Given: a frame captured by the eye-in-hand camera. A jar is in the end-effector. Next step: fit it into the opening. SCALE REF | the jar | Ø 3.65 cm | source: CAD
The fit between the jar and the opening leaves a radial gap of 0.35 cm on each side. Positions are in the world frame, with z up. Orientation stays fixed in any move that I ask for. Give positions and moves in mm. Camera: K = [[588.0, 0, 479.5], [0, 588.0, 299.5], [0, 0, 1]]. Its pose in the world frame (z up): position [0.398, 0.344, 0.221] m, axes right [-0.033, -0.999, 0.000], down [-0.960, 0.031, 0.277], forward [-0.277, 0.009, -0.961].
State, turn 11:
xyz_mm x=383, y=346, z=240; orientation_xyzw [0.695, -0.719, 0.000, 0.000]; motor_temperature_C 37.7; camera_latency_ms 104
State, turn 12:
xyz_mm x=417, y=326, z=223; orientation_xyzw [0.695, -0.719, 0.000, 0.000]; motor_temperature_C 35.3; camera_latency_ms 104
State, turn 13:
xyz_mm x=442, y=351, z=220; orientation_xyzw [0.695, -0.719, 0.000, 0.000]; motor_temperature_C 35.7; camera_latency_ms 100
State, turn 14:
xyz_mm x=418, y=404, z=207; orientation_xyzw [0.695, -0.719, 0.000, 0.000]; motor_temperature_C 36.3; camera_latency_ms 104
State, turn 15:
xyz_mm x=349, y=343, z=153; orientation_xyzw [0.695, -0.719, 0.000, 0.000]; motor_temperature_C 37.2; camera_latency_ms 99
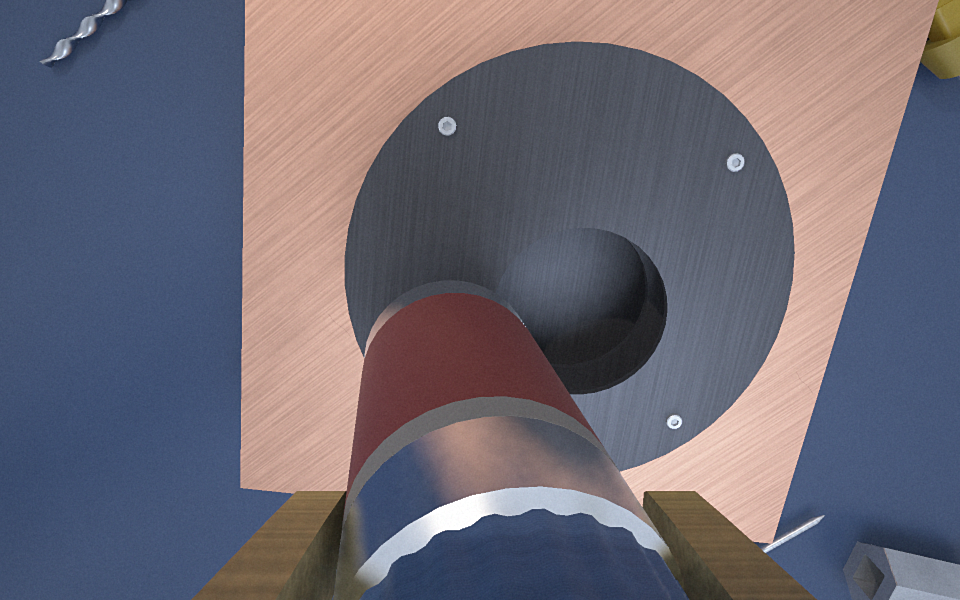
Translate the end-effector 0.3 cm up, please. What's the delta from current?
x=0, y=0, z=3
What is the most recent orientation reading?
[0.695, -0.719, 0.000, 0.000]
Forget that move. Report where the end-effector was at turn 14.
x=418, y=404, z=207
